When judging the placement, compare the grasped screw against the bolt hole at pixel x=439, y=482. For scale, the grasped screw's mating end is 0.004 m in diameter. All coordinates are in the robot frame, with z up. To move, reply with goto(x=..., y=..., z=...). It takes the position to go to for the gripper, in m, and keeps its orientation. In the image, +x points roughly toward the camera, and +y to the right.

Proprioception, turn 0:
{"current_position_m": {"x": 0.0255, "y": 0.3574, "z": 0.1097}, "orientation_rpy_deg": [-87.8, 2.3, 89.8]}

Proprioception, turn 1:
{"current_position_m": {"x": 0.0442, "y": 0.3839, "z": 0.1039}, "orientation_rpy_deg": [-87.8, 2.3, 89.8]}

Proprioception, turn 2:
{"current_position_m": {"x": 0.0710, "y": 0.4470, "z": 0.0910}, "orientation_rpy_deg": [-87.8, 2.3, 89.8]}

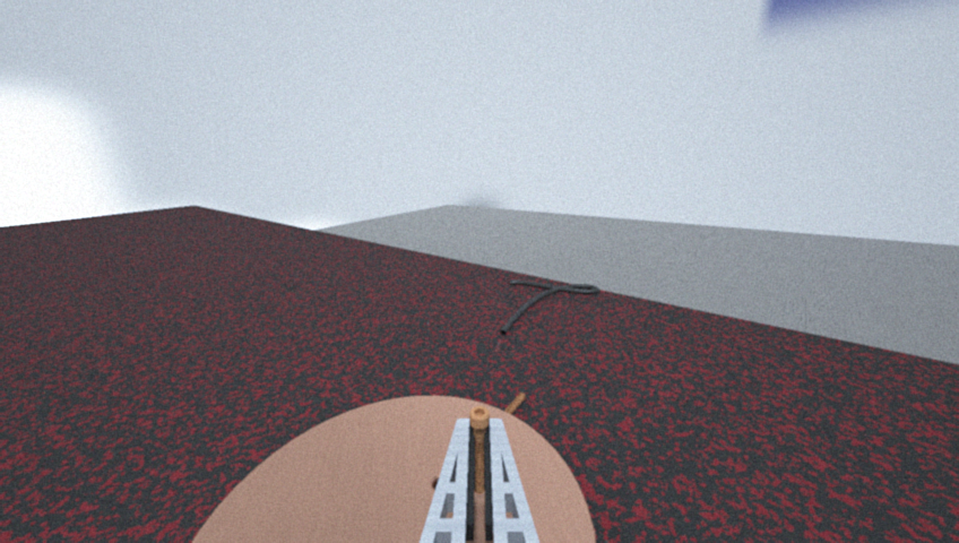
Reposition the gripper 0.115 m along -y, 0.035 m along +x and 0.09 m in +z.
goto(x=0.1060, y=0.3320, z=0.1810)
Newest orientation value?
[-87.8, 2.3, 89.8]
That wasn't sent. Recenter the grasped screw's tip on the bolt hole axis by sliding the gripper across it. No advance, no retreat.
goto(x=0.0645, y=0.4324, z=0.0910)
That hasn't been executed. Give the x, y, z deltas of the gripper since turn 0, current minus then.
{"x": 0.0455, "y": 0.0896, "z": -0.0187}
